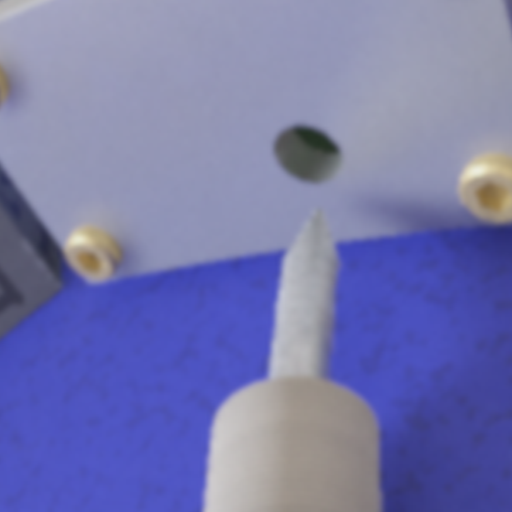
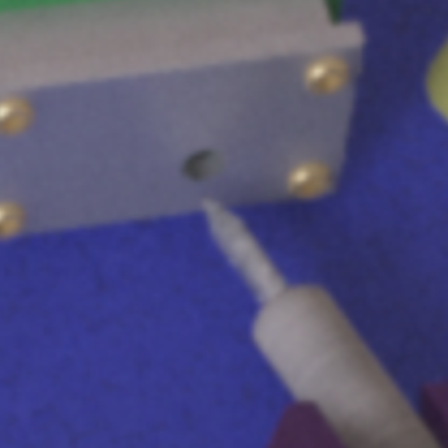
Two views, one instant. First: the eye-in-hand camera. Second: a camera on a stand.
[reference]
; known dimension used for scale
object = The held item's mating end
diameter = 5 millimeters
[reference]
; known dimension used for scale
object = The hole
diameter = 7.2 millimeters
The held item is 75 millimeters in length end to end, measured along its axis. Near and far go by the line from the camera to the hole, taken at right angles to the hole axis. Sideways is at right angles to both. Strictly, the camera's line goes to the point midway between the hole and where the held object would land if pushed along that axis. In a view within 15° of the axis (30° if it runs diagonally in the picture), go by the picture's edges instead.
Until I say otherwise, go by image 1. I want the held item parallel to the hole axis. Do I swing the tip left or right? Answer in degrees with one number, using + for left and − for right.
-12
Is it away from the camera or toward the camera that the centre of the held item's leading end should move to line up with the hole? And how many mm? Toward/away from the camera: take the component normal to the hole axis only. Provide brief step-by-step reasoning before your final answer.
Image 1: tip at (319,211), hole at (307,155)
Image 2: tip at (203,197), hole at (203,165)
Let g be the gap along the axis, d the offset away from image 1's camera, and s the offset to the right in image 1
s ≈ 3.6 mm
In image 1 it looks 4.0 mm out along the axis: 0.73 g + 0.69 d - 0.02 s = 4.0
In image 2 it looks -1.4 mm across the axis (right is positive): -0.87 d + 0.49 s = -1.4
Solving: g = 2.1 mm, d = 3.6 mm
Final answer: 3.6 mm toward
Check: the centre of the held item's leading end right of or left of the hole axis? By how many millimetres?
3.6 mm right
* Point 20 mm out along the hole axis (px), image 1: (222,321)
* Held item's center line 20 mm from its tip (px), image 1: (301,367)
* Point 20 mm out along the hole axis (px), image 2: (232,262)
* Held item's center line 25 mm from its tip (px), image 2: (283,307)
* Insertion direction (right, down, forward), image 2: [-0.17, -0.83, 0.54]
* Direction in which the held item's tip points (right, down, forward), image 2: [-0.45, -0.75, 0.49]
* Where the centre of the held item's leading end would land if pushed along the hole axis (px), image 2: (200,186)
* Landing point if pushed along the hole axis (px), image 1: (327,195)
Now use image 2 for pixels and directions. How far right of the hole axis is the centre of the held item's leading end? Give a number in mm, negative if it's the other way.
-1.4
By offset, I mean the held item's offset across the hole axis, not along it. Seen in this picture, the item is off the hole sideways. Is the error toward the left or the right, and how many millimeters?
Toward the left, 1.4 mm
